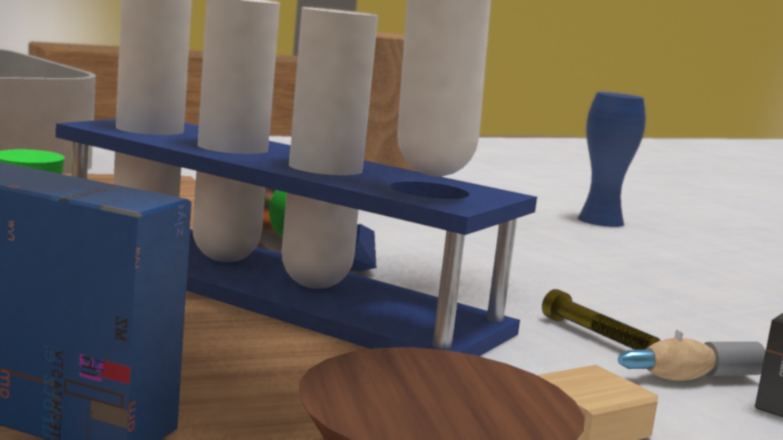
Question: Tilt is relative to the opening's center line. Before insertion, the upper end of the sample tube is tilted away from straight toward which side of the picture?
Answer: Left
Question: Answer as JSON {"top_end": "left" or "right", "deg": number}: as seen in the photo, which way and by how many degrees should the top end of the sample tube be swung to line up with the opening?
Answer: {"top_end": "right", "deg": 2}
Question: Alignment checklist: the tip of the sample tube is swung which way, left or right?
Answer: right
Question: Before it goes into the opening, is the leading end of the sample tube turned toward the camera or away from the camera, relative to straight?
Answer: toward
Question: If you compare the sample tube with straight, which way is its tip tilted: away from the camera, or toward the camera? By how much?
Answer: Toward the camera, 4 degrees
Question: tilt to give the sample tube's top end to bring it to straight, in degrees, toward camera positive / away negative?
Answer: +4°
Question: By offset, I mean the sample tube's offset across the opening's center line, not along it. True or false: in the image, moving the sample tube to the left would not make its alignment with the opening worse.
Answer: True
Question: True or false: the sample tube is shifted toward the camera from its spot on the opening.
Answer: True
